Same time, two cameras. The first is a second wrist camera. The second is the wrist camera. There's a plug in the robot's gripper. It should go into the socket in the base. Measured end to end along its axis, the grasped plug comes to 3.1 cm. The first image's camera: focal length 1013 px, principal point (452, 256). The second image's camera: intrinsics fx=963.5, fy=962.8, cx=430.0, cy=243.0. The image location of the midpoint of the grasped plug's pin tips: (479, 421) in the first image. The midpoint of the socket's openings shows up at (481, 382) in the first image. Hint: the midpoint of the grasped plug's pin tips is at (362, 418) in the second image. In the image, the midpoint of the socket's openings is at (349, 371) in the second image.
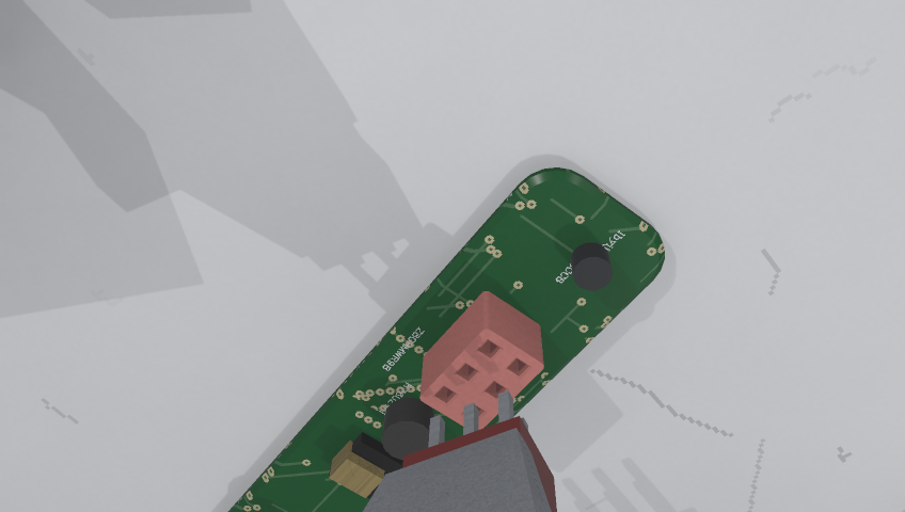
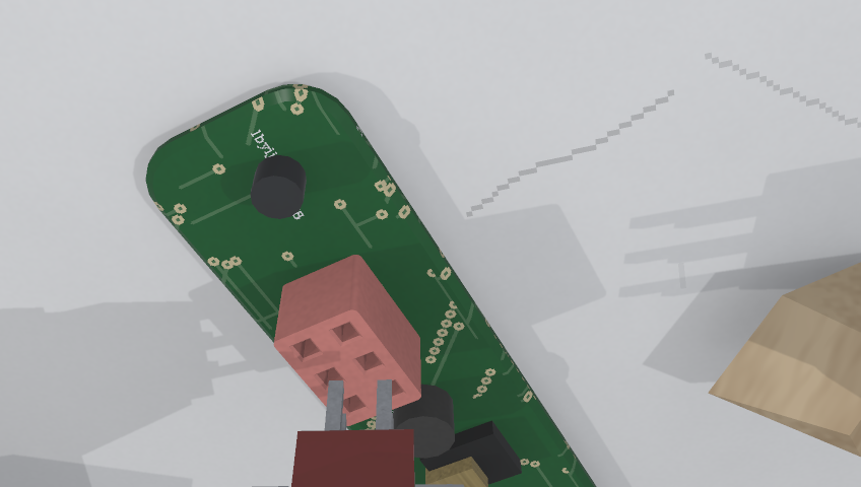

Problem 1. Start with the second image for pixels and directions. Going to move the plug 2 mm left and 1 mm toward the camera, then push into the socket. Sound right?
Not yet. Twist the plug 27° counterclockwise, as seen from its rear end. Then make that move, and slide it straight in.
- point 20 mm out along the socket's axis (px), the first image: (481, 481)
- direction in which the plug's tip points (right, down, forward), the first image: [0.02, -0.51, 0.86]
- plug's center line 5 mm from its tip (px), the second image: (361, 454)
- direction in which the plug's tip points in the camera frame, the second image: [-0.02, -0.61, 0.79]
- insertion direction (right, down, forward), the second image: [-0.02, -0.61, 0.79]
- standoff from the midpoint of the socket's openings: 6 mm
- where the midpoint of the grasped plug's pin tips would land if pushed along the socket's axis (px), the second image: (364, 377)
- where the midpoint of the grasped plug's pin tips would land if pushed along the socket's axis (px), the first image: (479, 393)
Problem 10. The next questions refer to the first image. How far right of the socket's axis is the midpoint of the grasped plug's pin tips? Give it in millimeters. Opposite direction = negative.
0
